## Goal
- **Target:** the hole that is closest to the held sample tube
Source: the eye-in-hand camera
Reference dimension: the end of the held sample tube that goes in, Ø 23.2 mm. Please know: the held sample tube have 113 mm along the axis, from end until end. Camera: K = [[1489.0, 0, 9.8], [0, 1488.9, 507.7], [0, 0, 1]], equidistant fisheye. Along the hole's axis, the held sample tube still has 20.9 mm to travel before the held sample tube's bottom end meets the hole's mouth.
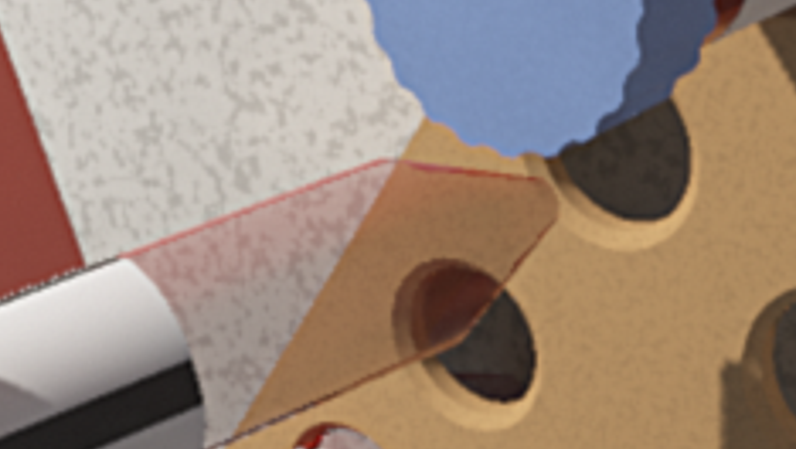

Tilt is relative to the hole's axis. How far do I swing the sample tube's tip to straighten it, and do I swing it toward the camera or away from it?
15°, away from the camera

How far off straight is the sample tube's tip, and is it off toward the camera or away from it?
15°, toward the camera

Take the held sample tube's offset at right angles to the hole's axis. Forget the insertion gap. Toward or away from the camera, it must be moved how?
Away from the camera

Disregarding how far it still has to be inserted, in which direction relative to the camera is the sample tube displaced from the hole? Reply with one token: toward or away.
toward

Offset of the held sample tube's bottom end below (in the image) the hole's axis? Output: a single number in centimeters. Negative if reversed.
0.19

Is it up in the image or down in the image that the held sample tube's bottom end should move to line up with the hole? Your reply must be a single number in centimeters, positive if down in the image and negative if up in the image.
-0.19
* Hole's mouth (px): (606, 149)
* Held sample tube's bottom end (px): (544, 200)
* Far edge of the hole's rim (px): (544, 183)
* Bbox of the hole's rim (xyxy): [531, 61, 685, 235]
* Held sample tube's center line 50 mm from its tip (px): (196, 340)
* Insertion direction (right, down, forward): [0.76, -0.43, 0.48]
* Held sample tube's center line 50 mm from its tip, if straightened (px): (275, 349)
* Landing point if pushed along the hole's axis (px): (626, 155)
